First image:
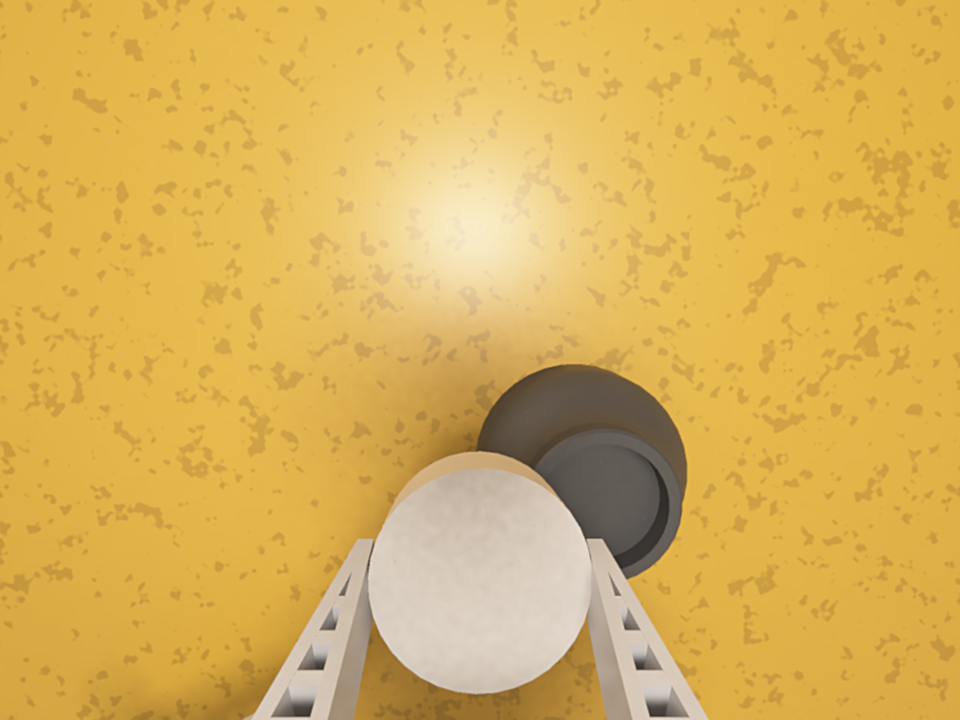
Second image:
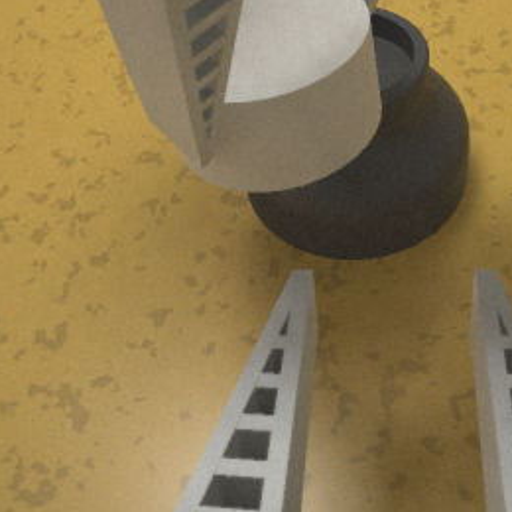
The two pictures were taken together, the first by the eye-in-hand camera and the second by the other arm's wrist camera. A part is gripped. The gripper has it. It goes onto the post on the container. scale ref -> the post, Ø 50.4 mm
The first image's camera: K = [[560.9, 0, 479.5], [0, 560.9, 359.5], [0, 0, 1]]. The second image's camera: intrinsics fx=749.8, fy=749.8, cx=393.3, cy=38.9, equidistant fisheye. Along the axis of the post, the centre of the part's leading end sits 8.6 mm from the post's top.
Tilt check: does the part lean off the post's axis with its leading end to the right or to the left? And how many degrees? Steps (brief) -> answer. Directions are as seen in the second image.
Leading end at (277, 117)
20 mm back along its center line: (262, 56)
If it were straight, that would be at (268, 60)
The difference has a component of 5.3 px to the left
At about 4.01 px/mm, that's 5.3 / 4.01 = 1.3 mm
Its tail end leans asin(1.3 / 20) = 4° that way, so its leading end points to the right
Answer: 4 degrees right

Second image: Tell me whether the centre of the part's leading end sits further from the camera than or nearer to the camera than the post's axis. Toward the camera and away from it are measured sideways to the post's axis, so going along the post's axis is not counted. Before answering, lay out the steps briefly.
The second image: leading end at (277, 117), post at (347, 51)
The first image: leading end at (477, 545), post at (603, 508)
Let g be the gap along the axis, d the offset away from the second image's camera, and s the offset to the right in the second image
s ≈ -21.9 mm
In the second image it looks -16.1 mm out along the axis: 0.77 g + 0.64 d + 0.04 s = -16.1
In the first image it looks -37.4 mm across the axis (right is positive): 0.98 d + 0.19 s = -37.4
Solving: g = 8.4 mm, d = -33.9 mm
Answer: Nearer

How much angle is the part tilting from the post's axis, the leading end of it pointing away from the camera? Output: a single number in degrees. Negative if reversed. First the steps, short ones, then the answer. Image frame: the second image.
If it were straight, the part would be seen about 46° from end-on
It's seen about 51° from end-on
Its tail end leans 51 - 46 = 5° further from the camera, so its leading end points nearer to the camera
Answer: -5
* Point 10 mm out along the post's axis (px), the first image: (611, 521)
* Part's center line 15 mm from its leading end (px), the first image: (479, 562)
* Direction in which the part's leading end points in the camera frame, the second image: [0.09, 0.82, 0.56]
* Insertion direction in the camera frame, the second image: [0.01, 0.77, 0.63]
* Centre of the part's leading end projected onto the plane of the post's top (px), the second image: (281, 139)
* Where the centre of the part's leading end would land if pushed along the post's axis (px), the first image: (476, 533)

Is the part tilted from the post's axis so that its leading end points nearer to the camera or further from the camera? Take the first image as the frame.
Further

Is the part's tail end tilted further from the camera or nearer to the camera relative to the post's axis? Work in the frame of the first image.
Nearer
